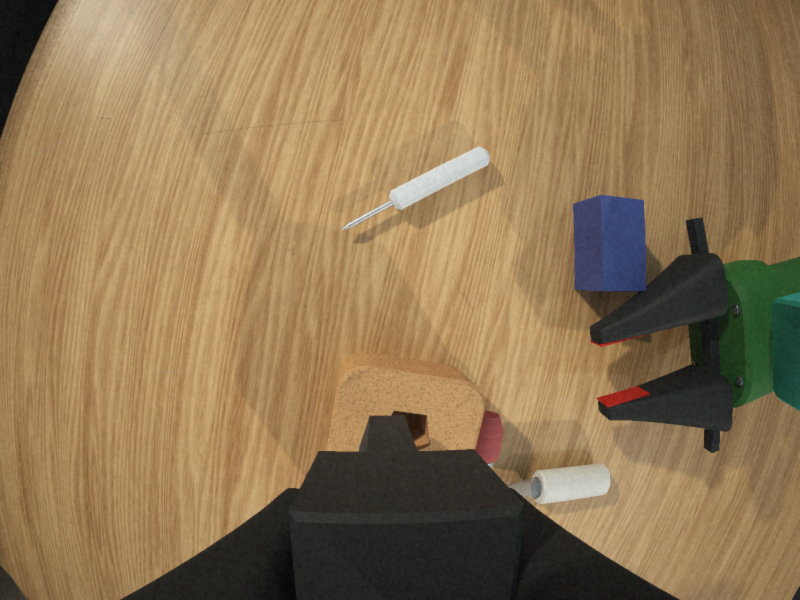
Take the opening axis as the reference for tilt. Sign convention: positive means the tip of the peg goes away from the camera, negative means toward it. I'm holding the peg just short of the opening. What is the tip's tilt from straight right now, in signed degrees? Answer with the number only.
9

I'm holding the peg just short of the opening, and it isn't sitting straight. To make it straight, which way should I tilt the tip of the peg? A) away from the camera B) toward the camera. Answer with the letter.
B

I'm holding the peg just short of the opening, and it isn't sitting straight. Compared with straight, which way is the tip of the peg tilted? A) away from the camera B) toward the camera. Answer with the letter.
A

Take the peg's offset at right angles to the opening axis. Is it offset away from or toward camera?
Toward

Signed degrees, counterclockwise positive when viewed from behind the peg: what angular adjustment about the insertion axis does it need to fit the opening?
-10

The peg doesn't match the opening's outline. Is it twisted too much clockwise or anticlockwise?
anticlockwise

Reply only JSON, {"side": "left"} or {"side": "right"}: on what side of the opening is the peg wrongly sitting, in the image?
{"side": "left"}
